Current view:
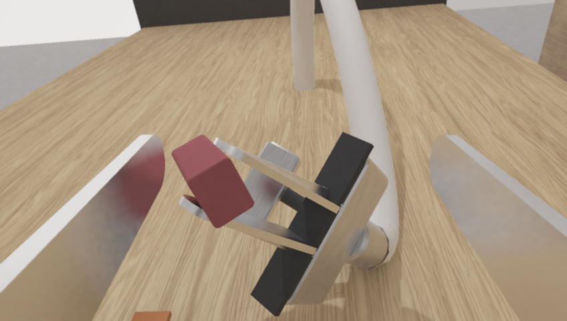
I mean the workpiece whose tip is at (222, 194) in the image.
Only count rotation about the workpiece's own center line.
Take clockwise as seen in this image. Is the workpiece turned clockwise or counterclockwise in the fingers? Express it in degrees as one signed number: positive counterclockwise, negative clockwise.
-30

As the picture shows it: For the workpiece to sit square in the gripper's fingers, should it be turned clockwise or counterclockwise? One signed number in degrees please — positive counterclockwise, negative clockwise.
30

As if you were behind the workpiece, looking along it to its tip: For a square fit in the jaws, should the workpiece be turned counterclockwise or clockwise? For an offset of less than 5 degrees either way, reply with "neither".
Clockwise

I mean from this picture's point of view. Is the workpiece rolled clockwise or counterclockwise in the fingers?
Clockwise
